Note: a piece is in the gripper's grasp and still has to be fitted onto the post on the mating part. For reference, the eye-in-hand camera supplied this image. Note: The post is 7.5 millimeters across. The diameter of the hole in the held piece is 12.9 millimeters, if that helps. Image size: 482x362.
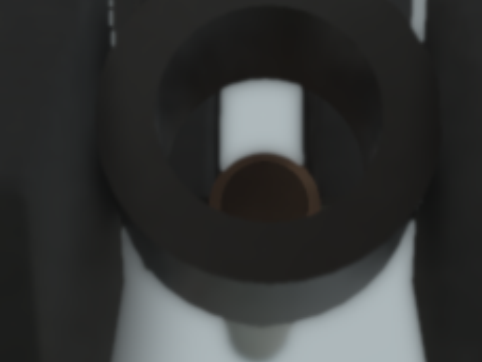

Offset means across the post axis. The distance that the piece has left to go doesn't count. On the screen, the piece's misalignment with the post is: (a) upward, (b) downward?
(a) upward

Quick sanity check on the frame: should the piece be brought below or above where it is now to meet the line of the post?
Below

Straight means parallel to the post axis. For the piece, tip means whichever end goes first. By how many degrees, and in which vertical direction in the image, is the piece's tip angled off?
6° down

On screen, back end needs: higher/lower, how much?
Lower, 6°
